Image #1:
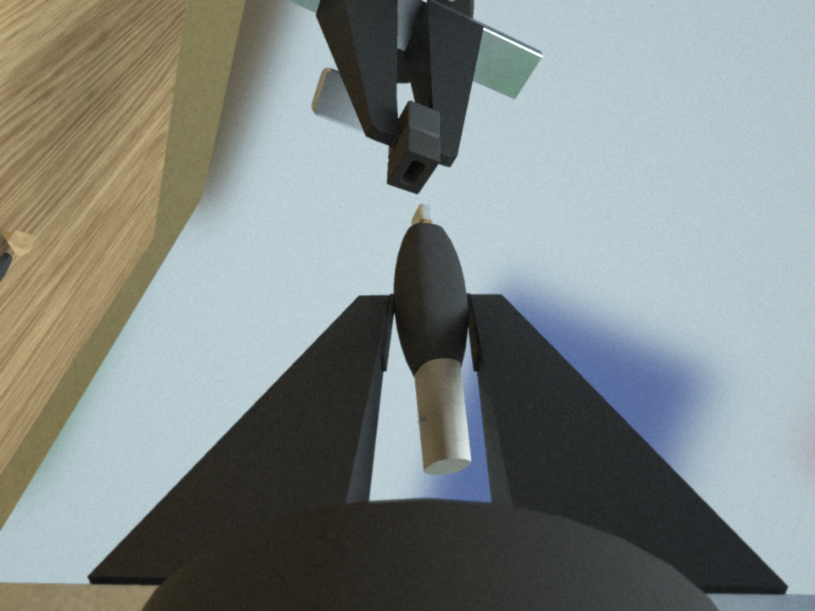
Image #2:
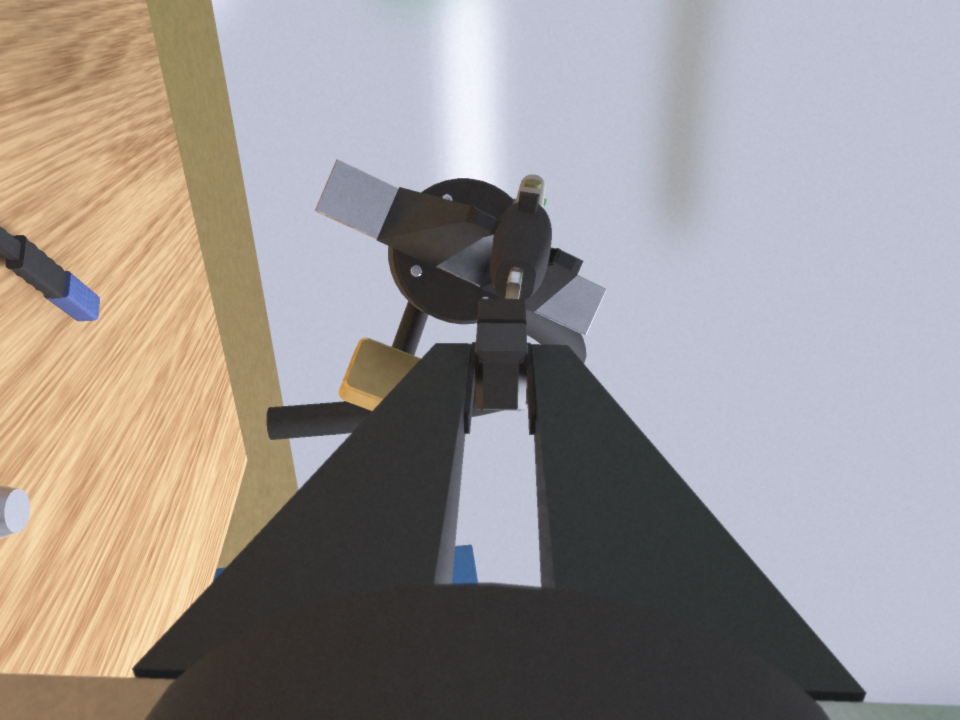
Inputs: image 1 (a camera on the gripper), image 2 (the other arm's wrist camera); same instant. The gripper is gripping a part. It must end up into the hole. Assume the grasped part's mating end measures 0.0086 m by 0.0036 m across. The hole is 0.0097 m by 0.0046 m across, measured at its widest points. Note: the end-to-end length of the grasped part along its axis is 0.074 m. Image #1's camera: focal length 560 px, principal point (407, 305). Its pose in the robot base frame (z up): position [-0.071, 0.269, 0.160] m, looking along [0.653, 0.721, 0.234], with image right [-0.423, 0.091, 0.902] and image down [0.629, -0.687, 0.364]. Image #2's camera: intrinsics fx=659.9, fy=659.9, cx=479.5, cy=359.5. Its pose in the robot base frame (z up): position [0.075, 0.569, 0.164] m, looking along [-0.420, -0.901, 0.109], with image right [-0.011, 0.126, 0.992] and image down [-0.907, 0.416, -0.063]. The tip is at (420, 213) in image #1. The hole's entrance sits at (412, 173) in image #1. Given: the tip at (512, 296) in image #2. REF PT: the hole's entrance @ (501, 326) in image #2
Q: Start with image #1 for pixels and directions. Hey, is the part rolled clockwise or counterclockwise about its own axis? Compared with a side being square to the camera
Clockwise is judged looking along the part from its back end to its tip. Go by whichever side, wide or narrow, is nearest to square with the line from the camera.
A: Clockwise
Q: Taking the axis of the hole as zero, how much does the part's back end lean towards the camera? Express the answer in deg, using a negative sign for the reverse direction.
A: -2
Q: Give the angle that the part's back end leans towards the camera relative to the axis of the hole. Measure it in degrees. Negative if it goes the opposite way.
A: -2
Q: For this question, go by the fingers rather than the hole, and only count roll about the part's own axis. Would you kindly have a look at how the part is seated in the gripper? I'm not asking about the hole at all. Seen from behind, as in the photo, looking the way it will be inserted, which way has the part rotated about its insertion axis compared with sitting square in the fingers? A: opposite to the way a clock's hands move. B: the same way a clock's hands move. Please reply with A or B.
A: B
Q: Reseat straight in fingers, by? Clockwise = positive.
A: -21°
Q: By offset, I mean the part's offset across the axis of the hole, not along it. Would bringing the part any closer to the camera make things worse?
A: No
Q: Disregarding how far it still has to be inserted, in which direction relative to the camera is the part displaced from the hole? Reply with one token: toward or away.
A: away
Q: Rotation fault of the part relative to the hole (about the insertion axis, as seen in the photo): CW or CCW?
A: CCW
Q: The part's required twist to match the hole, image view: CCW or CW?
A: CW
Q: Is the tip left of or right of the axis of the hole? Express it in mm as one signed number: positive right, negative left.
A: 2.5
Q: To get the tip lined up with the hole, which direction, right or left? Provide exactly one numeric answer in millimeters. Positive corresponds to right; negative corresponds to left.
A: -2.5
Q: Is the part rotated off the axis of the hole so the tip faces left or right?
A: Left
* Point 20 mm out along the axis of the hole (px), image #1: (412, 223)
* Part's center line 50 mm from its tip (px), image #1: (437, 370)
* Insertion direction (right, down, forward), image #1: [0.02, -0.84, 0.54]
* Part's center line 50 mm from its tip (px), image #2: (526, 219)
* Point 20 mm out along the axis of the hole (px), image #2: (502, 286)
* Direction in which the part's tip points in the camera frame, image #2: [-0.13, 0.57, -0.81]
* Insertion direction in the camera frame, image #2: [-0.04, 0.58, -0.81]
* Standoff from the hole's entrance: 15.6 mm
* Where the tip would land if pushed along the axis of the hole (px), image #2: (512, 327)
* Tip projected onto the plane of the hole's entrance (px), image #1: (420, 175)
